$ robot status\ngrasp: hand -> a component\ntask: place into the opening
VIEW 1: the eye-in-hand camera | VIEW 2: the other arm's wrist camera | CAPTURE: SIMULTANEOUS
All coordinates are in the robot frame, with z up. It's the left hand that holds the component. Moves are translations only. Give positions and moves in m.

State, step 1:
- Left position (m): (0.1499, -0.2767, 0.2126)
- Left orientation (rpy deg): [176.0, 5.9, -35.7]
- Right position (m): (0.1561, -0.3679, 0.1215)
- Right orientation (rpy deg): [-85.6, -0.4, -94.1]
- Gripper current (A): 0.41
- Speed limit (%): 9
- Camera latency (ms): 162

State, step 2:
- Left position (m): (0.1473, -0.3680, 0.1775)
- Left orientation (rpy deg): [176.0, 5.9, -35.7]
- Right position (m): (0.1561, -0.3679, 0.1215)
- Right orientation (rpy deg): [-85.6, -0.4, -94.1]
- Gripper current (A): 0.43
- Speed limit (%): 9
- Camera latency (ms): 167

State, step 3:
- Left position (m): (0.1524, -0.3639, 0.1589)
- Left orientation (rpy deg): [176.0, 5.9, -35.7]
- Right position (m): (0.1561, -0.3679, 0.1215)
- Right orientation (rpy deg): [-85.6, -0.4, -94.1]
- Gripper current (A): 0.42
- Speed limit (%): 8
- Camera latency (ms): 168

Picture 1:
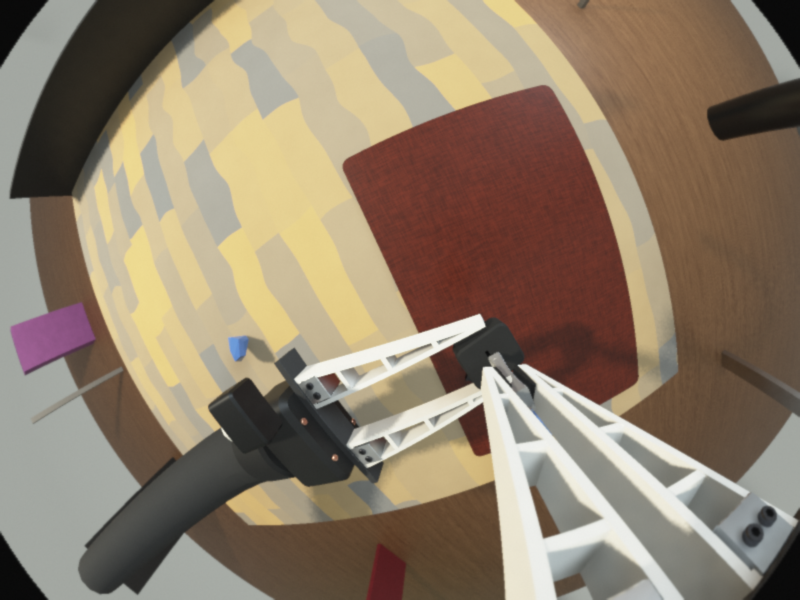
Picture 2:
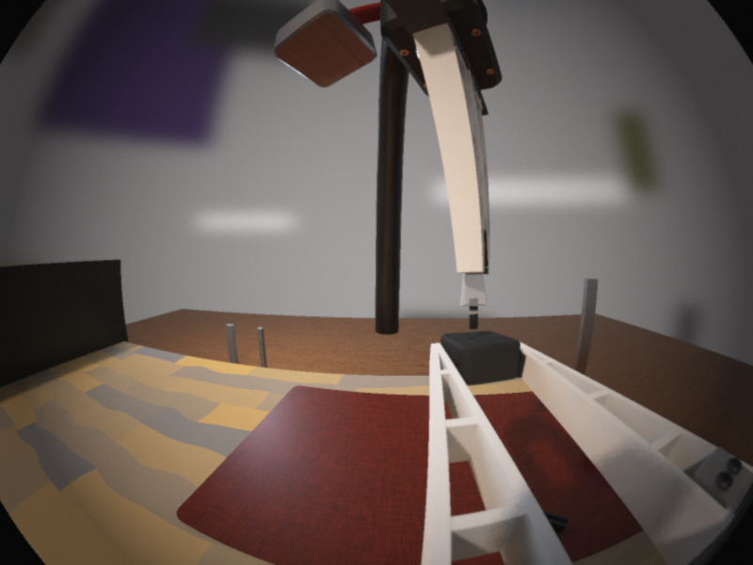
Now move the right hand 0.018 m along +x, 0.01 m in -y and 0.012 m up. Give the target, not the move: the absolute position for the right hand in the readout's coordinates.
(0.1741, -0.3779, 0.1335)
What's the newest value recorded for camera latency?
168 ms
